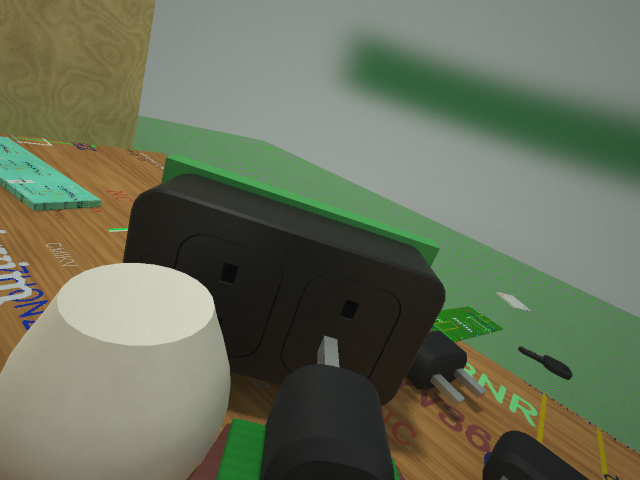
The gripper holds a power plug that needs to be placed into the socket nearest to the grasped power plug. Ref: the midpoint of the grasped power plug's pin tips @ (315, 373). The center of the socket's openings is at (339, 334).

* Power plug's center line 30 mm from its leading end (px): (313, 466)
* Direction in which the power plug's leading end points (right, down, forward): [0.00, -0.35, 0.94]
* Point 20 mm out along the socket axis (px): (342, 371)
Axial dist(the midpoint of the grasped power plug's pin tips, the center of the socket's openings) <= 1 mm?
No
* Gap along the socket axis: 23.9 mm
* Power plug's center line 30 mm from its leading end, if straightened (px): (313, 466)
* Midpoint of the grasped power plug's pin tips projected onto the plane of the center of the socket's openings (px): (315, 327)
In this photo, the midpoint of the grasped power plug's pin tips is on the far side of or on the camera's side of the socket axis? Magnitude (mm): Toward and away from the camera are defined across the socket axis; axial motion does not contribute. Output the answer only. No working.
Camera's side, 3.4 mm
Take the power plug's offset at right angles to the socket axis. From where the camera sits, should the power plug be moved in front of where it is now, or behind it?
behind
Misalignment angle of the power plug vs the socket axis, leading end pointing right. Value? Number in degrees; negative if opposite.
0
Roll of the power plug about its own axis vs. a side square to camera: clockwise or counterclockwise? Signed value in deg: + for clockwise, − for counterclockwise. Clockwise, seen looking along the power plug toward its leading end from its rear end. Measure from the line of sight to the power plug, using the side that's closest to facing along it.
18
